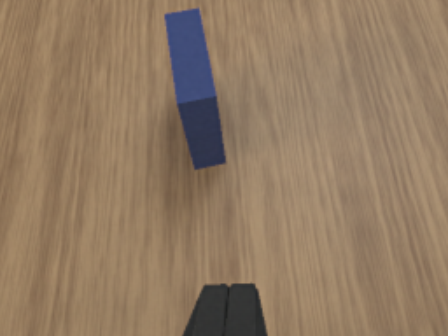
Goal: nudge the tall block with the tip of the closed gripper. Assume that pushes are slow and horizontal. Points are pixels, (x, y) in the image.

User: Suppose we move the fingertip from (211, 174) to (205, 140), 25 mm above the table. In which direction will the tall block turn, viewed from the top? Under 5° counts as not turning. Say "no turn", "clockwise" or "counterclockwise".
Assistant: no turn
